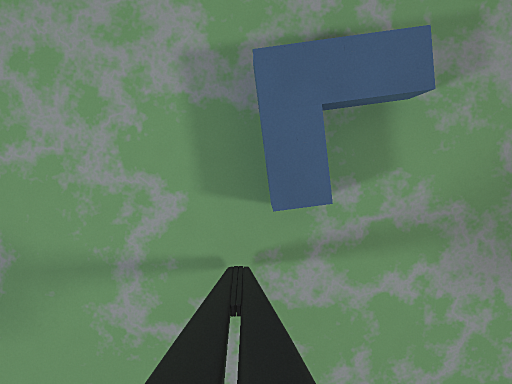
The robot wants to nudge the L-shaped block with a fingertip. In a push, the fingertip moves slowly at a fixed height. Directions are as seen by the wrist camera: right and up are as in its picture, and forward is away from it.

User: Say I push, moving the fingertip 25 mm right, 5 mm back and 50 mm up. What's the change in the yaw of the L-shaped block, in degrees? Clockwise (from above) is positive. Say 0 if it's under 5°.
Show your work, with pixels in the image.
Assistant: The push goes from [238, 270] to [289, 169].
In the image, it goes mostly up.
The center of mass is at [321, 106].
The push's line passes through the center of mass.
Pushing up, through the center of mass, slides it with almost no turn.
Answer: 0

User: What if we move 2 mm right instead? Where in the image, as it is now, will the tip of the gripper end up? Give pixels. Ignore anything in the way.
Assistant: [243, 270]
